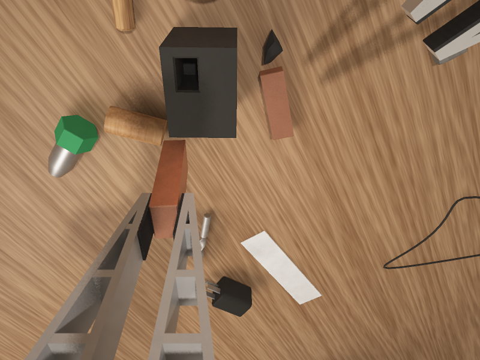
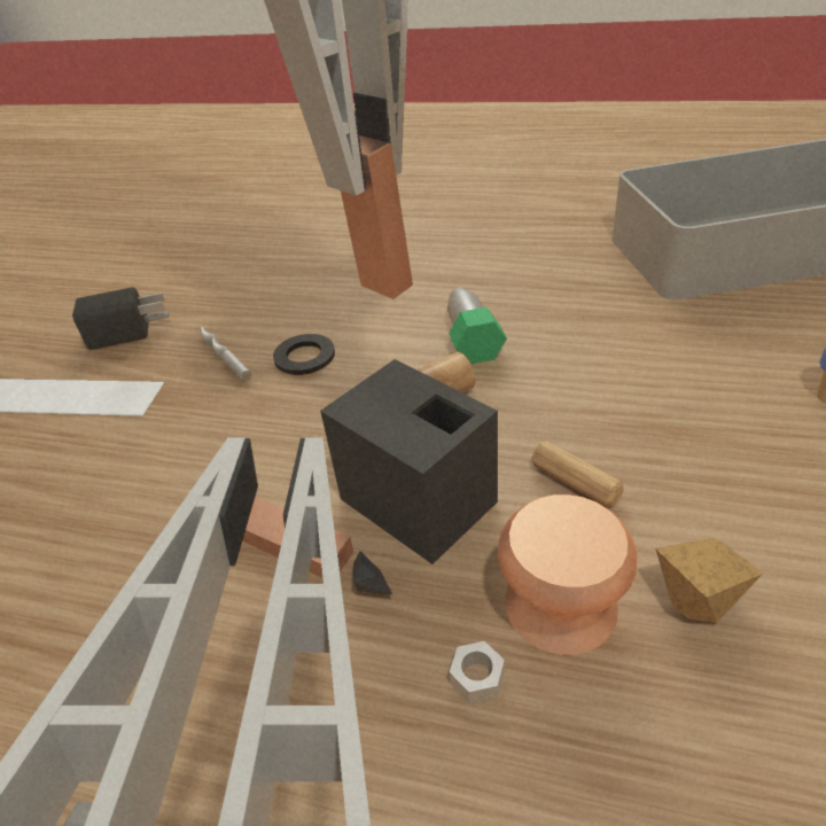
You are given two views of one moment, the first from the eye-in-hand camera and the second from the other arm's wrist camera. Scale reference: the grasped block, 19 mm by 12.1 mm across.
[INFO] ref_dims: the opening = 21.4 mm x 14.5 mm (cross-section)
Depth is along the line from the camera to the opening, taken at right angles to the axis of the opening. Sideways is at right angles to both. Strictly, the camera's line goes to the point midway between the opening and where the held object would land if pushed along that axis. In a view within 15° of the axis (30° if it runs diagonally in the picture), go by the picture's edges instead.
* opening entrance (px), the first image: (186, 75)
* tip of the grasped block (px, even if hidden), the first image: (176, 154)
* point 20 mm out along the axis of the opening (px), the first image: (182, 85)
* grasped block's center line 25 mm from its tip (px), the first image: (172, 178)
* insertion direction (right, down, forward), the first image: [0.00, -0.57, 0.82]
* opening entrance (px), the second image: (443, 413)
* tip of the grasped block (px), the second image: (387, 286)
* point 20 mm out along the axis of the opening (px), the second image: (440, 378)
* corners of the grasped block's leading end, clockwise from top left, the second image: (362, 286), (380, 273), (411, 286), (393, 299)
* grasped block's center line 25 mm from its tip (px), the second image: (377, 232)
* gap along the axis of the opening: 54.6 mm
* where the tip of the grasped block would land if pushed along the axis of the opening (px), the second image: (399, 387)
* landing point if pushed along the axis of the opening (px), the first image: (187, 115)
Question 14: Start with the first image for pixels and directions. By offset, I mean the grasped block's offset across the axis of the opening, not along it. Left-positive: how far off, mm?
-8.9 mm
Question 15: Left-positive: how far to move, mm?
8.9 mm
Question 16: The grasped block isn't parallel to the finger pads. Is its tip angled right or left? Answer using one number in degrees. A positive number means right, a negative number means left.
-4
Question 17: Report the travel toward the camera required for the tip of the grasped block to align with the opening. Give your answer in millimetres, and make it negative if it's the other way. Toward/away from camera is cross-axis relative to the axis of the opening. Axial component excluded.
27.3
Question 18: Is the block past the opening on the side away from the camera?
Yes
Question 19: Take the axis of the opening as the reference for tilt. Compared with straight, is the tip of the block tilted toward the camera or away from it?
The tip is tilted 2° away from the camera.
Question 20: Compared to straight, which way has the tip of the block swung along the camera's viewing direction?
Away from the camera
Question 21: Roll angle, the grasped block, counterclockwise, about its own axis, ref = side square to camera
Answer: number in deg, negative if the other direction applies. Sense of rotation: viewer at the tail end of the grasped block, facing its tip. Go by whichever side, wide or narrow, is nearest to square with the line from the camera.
13
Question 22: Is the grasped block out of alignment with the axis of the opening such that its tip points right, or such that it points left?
left
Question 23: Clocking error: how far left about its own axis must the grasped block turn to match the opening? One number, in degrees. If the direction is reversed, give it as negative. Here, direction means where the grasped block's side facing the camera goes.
-1
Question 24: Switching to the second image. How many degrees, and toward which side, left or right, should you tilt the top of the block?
3 degrees, right
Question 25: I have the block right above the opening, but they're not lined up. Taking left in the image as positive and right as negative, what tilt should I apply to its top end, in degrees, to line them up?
-3°
